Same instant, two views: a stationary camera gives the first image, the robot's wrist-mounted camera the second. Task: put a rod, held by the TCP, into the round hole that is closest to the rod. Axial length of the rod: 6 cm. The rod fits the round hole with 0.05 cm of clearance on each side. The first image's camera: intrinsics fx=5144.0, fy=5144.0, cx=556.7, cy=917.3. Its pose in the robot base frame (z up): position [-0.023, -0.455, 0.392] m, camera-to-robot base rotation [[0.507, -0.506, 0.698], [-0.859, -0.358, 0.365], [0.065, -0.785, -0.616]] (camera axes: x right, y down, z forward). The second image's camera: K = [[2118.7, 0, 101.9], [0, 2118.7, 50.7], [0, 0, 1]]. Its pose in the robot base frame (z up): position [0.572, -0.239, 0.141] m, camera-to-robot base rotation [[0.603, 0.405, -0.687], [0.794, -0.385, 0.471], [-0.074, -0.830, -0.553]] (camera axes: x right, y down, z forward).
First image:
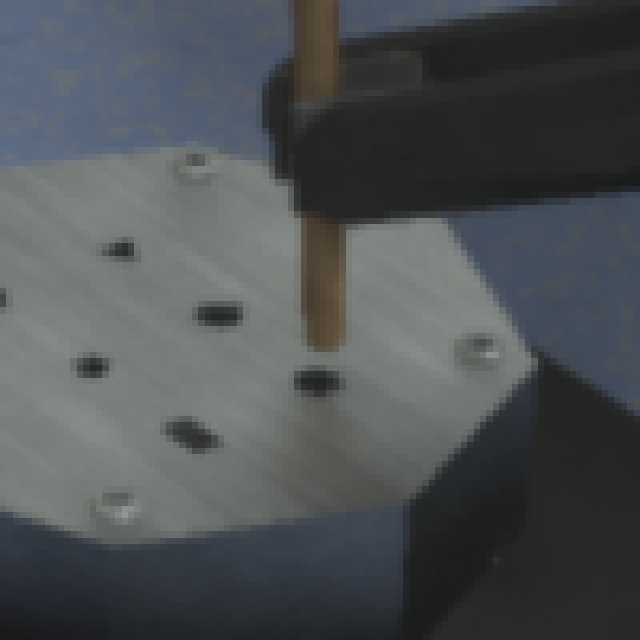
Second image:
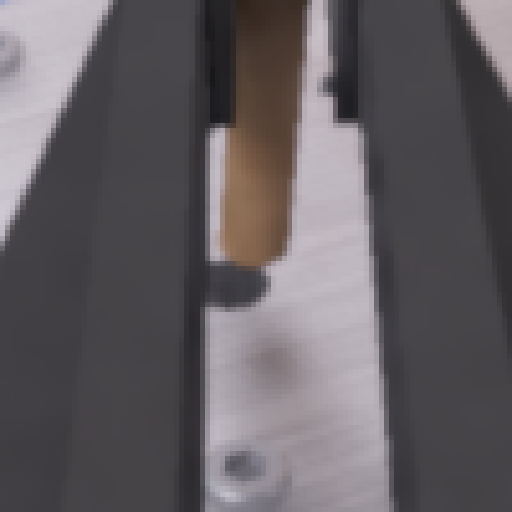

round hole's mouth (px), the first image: (318, 382)
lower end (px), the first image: (325, 345)
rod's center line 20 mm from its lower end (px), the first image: (321, 206)
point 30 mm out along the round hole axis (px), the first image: (327, 182)
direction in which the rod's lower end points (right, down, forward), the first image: [0.00, 0.83, 0.55]
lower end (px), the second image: (253, 254)
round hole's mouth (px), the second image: (230, 284)
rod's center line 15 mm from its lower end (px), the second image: (265, 97)
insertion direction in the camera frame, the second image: [0.07, 0.83, 0.55]
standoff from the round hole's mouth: 4.2 mm
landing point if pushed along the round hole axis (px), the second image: (254, 294)
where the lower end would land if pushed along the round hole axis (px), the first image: (324, 372)
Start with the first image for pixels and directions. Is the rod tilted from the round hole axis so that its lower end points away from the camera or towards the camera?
towards
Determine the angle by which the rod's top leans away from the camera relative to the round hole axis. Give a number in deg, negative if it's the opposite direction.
5
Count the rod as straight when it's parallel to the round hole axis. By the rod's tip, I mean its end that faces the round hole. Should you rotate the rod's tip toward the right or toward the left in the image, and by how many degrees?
Toward the left, 4°
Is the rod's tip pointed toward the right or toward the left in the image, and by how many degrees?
Toward the right, 4°
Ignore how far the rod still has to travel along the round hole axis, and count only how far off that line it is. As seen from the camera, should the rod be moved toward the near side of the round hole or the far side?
near
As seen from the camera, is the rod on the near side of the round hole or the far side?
far
